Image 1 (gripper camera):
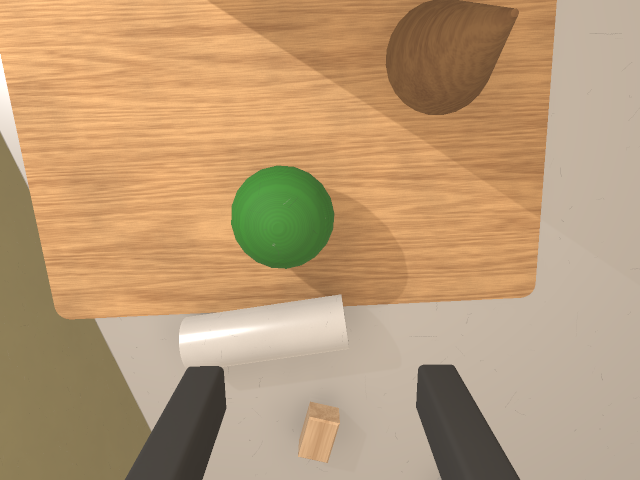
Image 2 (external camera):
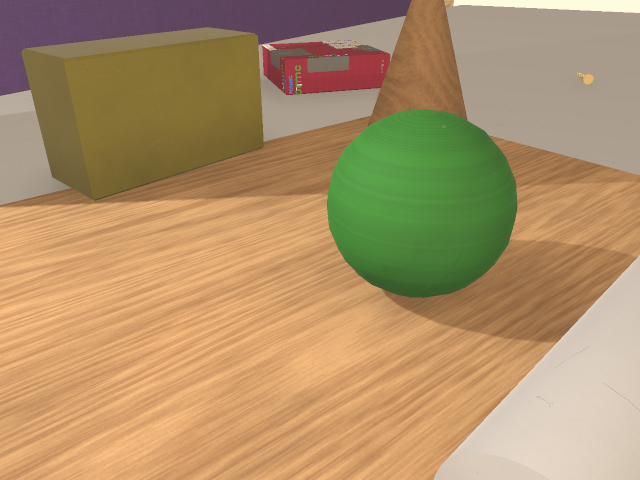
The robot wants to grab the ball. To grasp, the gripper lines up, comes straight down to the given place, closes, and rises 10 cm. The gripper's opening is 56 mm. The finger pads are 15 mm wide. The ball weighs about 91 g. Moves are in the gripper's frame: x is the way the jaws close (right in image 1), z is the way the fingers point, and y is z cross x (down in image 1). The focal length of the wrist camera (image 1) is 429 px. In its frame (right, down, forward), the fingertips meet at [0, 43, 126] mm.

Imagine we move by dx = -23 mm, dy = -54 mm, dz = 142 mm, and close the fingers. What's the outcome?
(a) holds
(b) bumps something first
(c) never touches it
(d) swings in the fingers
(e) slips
c

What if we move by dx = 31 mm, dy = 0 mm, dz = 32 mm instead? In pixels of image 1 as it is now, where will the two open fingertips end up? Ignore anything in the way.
[329, 336] and [482, 335]

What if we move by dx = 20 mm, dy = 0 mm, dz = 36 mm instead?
[298, 332] and [447, 331]

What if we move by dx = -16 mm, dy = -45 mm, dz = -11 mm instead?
[139, 251] and [368, 249]

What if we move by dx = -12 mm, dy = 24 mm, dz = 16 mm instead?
[205, 423] and [368, 422]

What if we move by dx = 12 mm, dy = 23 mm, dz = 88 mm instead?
[288, 328] and [399, 327]

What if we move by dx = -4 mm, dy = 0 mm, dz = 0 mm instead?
[211, 387] and [401, 386]

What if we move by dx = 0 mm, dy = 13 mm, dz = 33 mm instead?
[246, 368] and [395, 367]

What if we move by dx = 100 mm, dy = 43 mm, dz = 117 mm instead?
[443, 336] and [539, 335]
